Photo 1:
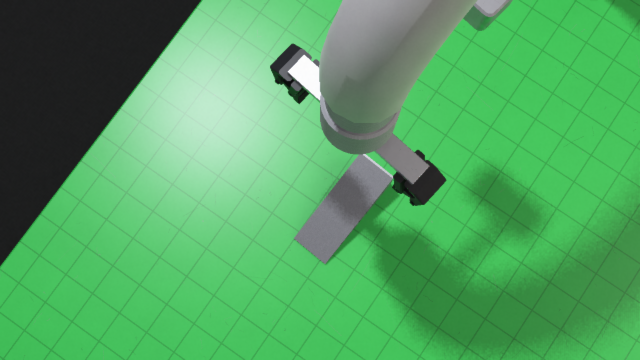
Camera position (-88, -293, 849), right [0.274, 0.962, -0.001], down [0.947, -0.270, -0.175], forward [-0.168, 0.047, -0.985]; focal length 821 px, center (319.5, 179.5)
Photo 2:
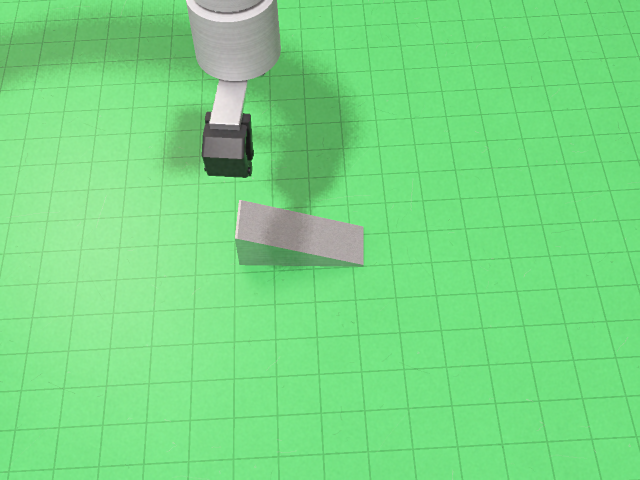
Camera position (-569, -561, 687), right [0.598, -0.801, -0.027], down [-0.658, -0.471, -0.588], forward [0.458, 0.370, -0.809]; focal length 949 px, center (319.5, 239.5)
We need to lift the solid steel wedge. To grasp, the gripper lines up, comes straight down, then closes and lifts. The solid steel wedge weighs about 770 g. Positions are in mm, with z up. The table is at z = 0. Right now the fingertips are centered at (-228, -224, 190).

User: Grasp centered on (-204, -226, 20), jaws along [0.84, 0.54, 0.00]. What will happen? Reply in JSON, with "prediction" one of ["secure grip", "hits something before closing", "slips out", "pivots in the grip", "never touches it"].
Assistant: {"prediction": "secure grip"}
